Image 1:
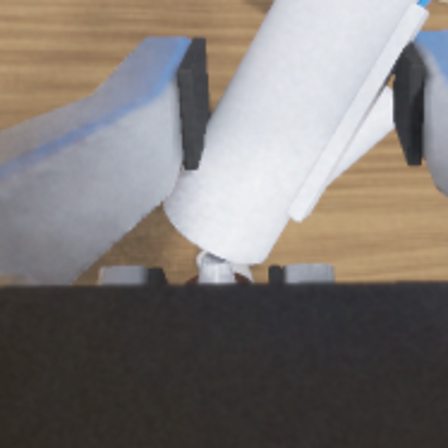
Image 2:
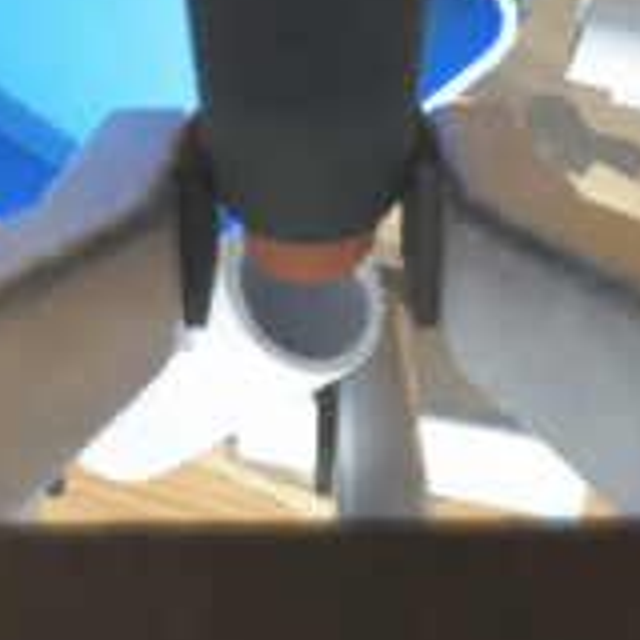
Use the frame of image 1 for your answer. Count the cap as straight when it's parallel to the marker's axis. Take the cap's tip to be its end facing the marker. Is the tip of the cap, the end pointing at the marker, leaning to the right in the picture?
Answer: No

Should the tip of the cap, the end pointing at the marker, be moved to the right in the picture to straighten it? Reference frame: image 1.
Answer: Yes

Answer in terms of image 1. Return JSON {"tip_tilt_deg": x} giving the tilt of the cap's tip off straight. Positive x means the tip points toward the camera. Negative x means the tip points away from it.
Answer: {"tip_tilt_deg": 3}

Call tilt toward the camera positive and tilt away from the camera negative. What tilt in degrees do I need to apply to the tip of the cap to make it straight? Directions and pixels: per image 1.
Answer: -3°
